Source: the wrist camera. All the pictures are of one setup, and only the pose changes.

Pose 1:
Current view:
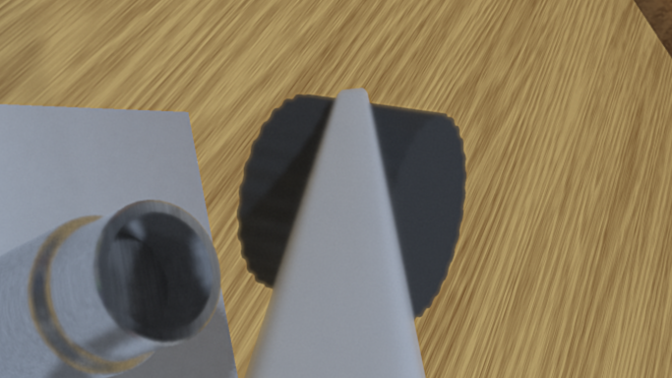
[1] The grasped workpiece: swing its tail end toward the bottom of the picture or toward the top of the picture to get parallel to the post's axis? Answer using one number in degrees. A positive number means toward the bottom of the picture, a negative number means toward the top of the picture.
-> -28.9
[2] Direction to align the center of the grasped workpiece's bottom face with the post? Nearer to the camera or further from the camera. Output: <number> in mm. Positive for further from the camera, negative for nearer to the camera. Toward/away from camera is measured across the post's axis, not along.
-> -10.7
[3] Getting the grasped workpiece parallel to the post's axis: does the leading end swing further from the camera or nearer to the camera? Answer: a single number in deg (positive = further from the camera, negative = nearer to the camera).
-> +11.8
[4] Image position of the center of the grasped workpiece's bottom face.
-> (293, 191)
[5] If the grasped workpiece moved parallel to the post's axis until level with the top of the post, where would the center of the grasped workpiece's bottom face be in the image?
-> (199, 230)

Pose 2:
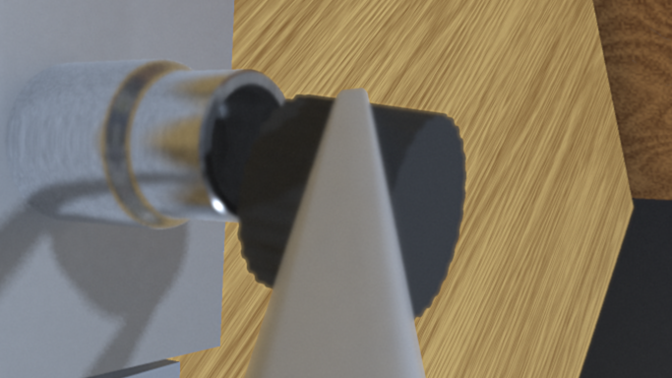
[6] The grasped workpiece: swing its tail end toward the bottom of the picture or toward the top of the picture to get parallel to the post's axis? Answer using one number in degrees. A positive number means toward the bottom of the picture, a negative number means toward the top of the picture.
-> -7.1
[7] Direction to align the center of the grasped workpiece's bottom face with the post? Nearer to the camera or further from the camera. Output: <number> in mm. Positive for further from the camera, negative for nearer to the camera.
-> -1.9
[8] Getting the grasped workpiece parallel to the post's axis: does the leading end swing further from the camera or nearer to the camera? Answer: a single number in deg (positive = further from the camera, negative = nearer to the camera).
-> +5.9
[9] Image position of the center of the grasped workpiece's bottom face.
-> (293, 191)
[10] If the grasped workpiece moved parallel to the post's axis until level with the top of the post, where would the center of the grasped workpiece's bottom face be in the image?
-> (257, 189)

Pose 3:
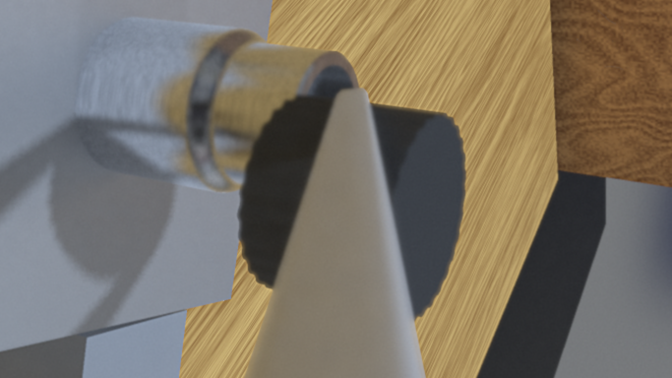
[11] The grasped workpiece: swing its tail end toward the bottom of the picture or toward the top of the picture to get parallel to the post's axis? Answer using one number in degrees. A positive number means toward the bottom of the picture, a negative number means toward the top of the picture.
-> 0.0
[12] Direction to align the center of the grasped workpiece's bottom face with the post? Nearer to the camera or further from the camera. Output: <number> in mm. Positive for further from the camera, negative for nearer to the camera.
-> +8.9
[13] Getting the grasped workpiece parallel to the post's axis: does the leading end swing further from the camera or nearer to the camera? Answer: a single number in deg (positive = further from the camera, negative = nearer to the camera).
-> 0.0
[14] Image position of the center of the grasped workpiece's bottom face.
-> (293, 191)
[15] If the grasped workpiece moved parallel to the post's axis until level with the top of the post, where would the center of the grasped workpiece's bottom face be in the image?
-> (292, 191)

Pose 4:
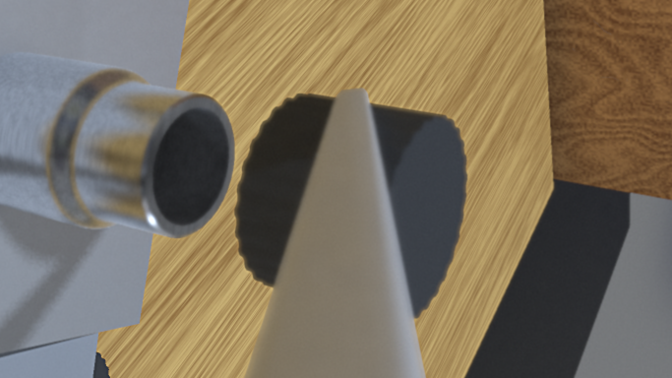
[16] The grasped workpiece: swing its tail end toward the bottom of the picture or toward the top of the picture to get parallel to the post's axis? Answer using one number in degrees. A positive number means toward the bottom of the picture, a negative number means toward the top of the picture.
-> -0.1
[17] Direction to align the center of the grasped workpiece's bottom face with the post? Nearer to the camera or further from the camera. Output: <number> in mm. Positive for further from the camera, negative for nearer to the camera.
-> +0.2
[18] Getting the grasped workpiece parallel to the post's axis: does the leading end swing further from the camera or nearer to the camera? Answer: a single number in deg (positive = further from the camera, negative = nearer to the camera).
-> -0.2
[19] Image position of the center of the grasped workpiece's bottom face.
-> (293, 189)
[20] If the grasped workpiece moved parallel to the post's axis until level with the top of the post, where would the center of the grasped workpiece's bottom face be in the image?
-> (191, 167)
